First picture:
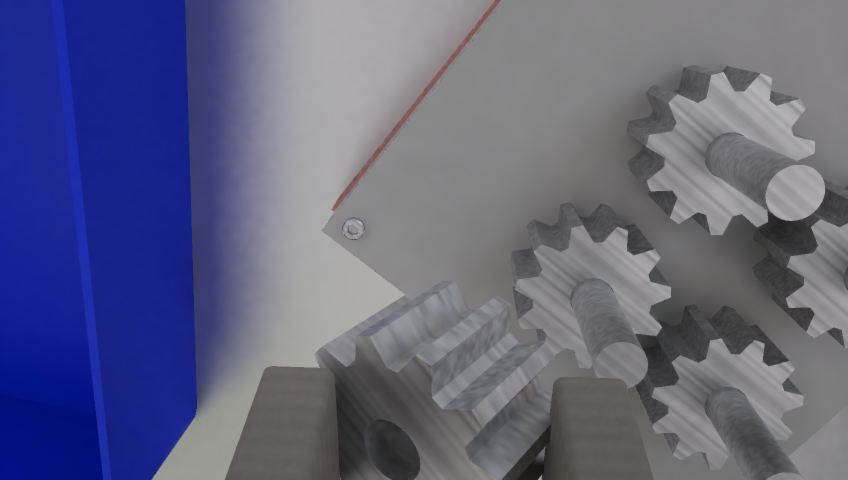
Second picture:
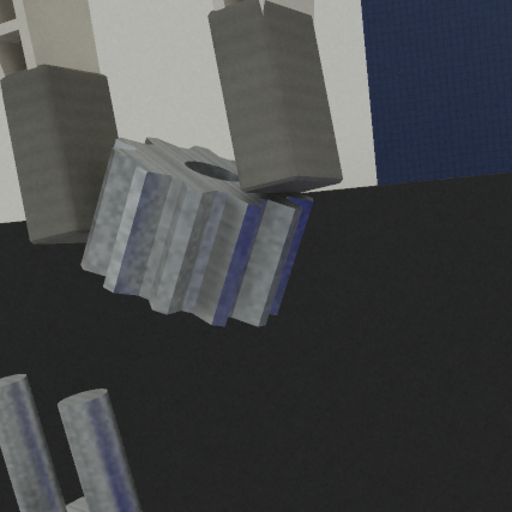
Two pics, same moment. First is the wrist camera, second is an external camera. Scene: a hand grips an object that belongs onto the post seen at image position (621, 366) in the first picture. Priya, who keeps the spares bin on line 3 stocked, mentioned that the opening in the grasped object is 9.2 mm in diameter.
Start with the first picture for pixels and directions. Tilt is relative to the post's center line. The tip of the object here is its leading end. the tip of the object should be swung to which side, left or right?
left
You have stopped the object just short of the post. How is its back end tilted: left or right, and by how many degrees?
Left, 32°
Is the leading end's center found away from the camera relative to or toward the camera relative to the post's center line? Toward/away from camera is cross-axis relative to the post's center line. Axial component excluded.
toward
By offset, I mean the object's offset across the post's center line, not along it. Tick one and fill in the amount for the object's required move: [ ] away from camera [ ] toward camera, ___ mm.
Away from camera, 11.1 mm
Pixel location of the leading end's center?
(469, 383)
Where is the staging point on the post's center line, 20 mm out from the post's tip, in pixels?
(648, 429)
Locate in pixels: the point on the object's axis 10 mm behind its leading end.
(431, 416)
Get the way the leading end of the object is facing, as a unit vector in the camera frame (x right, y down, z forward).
[0.57, -0.32, 0.76]
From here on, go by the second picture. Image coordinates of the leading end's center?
(179, 285)
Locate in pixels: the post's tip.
(82, 397)
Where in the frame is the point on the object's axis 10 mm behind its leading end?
(196, 227)
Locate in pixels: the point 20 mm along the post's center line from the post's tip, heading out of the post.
(50, 286)
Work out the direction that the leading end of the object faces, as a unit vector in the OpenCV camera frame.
[-0.27, 0.91, 0.33]
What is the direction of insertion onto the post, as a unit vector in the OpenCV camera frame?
[0.26, 0.95, 0.18]
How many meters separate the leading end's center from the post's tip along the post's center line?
0.0166 m
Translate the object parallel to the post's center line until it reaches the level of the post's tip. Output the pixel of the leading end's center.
(206, 383)
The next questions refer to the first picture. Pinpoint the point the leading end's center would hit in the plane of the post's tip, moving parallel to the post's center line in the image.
(469, 336)
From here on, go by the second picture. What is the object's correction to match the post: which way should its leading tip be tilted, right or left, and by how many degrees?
Right, 30 degrees
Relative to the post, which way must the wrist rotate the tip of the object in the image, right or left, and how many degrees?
Right, 30 degrees
